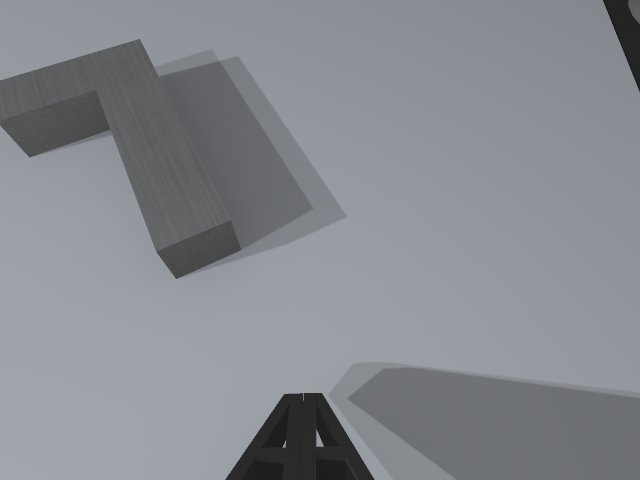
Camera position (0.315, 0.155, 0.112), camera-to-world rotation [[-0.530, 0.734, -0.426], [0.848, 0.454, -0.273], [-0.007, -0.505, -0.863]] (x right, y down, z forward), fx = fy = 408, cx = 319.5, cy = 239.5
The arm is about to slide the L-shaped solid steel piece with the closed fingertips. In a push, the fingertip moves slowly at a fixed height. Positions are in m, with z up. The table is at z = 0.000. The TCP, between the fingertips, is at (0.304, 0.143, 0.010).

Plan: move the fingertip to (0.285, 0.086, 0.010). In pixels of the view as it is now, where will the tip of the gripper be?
(176, 234)

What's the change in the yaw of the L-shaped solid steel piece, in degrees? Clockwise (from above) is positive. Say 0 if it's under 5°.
0
